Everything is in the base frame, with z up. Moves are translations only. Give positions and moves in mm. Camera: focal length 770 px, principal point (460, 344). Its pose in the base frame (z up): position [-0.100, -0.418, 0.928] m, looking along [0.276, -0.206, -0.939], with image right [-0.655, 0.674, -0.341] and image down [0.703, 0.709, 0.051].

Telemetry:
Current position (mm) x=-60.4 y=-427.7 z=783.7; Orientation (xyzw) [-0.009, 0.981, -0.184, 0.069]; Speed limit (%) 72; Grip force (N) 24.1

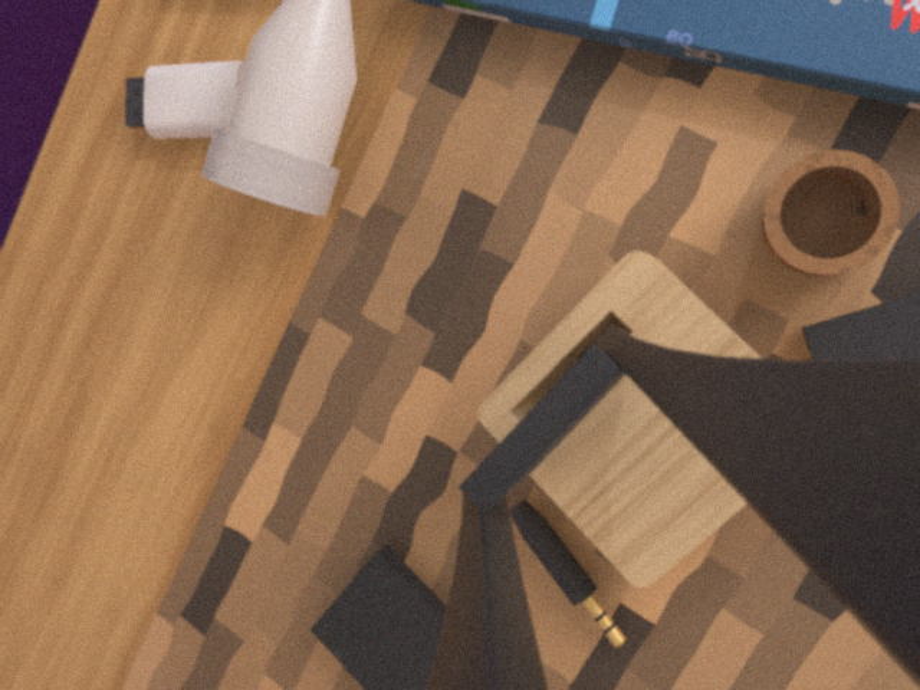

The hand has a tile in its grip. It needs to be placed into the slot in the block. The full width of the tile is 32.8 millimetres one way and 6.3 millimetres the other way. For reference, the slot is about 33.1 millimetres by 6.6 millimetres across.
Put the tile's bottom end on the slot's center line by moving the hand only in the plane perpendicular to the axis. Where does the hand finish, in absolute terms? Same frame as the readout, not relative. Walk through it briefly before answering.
Now at x=-60.4 y=-427.7 z=783.7
Move by x=-6.2 y=-6.5 z=0.0
x: -60.4 - 6.2 = -66.6
y: -427.7 - 6.5 = -434.2
z: 783.7 + 0.0 = 783.7
Answer: x=-66.6 y=-434.2 z=783.7
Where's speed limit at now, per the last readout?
72%
